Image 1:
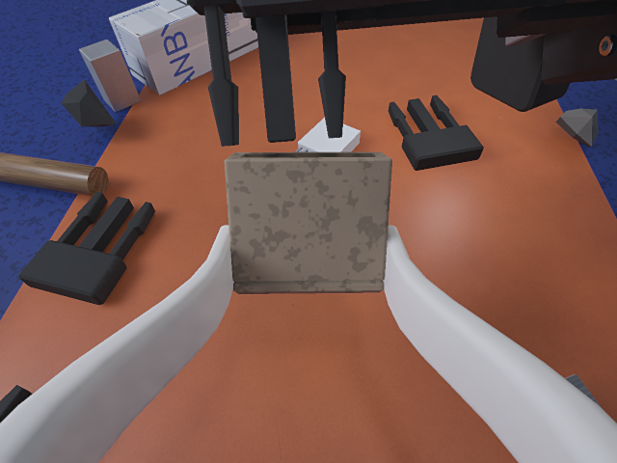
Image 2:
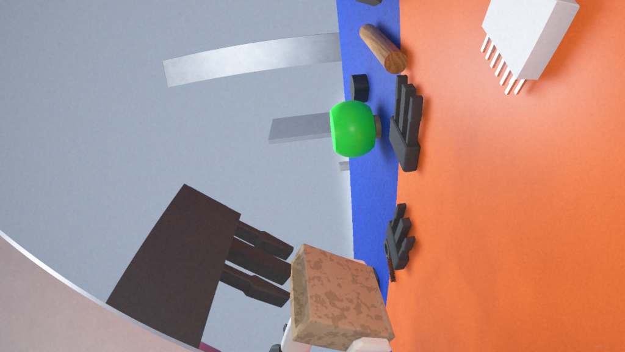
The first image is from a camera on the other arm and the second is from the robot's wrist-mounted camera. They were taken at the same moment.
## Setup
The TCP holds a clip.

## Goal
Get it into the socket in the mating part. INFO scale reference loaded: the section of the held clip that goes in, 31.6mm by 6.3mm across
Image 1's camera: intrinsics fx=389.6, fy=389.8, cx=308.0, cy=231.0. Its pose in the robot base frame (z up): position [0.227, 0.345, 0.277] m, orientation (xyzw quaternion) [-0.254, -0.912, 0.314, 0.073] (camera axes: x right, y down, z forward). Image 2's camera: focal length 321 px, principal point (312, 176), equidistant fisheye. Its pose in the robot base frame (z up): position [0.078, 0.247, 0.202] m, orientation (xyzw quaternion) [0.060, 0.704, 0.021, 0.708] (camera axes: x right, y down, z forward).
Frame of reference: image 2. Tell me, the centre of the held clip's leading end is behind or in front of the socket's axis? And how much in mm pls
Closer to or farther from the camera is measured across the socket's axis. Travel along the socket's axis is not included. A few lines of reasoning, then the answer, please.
Image 2: tip at (287, 275), socket at (297, 288)
Image 1: tip at (282, 141), socket at (308, 155)
Let g be the gap along the axis, d the offset away from image 2's camera, and s the offset downward in image 2
s ≈ -3.4 mm
In image 2 it looks 5.0 mm out along the axis: 0.94 g + 0.35 d + 0.01 s = 5.0
In image 1 it looks -6.2 mm across the axis (right is positive): -0.74 d + 0.68 s = -6.2
Solving: g = 3.4 mm, d = 5.3 mm
Answer: behind, 5.3 mm
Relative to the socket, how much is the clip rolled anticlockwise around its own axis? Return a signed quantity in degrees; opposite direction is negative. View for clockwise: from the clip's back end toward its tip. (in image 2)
-2
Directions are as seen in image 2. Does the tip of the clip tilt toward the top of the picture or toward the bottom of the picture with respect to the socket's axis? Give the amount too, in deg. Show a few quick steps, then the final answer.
Tip at (287, 275)
20 mm back along its center line: (239, 252)
If it were straight, that would be at (237, 258)
The difference has a component of 5.5 px toward the top of the picture
At about 2.74 px/mm, that's 5.5 / 2.74 = 2.0 mm
Its back end leans asin(2.0 / 20) = 6° that way, so its tip points toward the bottom of the picture
Answer: down, 6°
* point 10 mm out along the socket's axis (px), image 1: (308, 112)
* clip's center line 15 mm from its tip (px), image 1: (276, 75)
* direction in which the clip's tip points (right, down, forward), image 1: [0.07, 0.97, 0.25]
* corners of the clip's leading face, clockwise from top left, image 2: (293, 246), (289, 298), (280, 308), (286, 256)
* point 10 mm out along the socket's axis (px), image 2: (272, 280)
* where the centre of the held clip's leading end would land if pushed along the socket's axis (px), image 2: (295, 278)
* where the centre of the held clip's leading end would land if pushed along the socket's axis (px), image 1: (282, 156)
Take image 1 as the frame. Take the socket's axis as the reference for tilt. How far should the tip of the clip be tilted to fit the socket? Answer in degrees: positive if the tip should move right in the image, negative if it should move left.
-4°
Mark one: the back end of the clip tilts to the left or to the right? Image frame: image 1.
left
